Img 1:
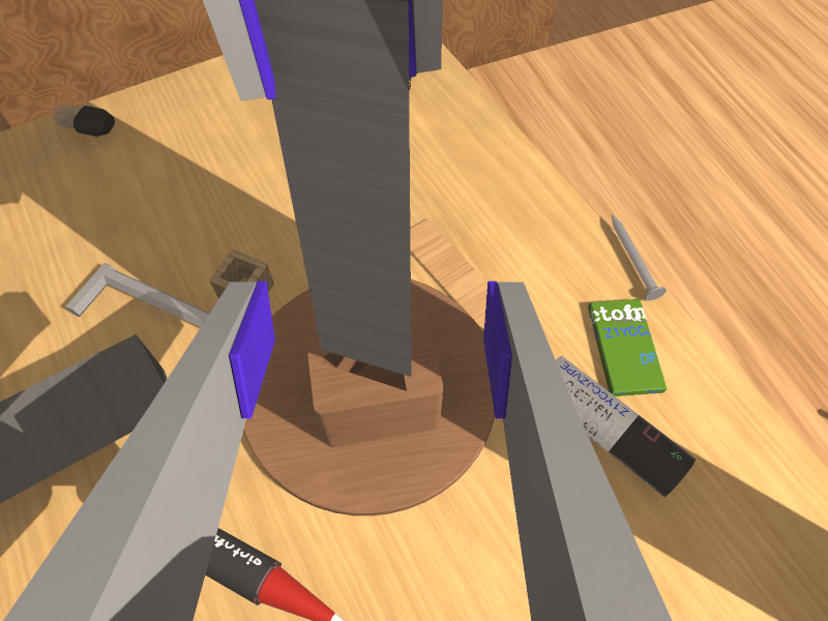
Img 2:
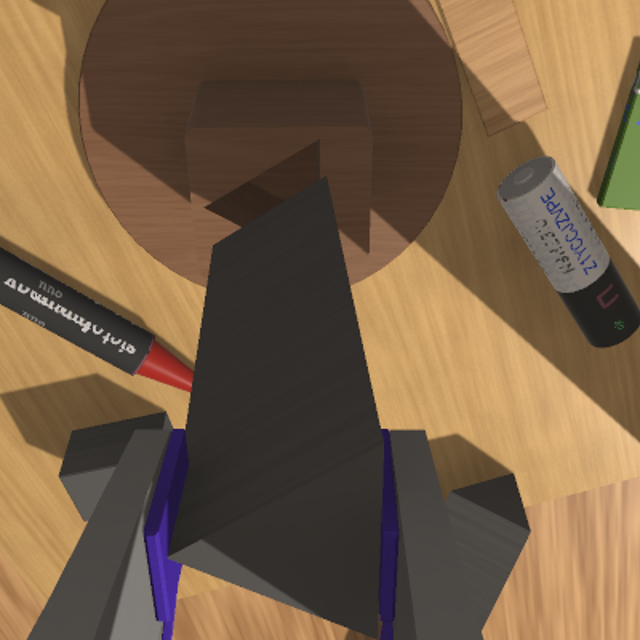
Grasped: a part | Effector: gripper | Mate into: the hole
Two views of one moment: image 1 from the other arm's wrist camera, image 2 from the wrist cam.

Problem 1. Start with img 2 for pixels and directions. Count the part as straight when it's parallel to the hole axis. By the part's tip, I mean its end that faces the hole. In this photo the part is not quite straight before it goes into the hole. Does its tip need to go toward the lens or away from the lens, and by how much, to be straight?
Toward the lens, 8°
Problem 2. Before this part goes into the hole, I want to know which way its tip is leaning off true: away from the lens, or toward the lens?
Away from the lens
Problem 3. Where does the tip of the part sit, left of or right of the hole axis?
right
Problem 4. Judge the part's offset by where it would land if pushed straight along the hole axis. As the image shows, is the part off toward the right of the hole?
Yes
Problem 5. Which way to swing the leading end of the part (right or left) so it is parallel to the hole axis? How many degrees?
right, 1 degree
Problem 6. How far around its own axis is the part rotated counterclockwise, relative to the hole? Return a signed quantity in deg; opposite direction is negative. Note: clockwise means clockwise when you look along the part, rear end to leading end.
0
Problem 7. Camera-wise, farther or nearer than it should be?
Farther
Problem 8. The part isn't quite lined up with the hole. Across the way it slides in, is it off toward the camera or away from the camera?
away
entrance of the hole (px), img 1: [371, 352]
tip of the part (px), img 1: [376, 341]
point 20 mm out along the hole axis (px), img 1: [368, 328]
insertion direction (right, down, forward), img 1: [0.00, 0.51, 0.86]
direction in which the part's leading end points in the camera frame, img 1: [0.00, 0.62, 0.78]
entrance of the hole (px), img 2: [281, 206]
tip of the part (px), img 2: [289, 243]
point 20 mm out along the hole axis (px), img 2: [280, 238]
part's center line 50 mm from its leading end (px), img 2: [293, 315]
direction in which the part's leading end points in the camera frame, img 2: [-0.06, -0.54, 0.84]
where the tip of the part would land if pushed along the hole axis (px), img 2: [289, 218]
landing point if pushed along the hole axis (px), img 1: [378, 359]
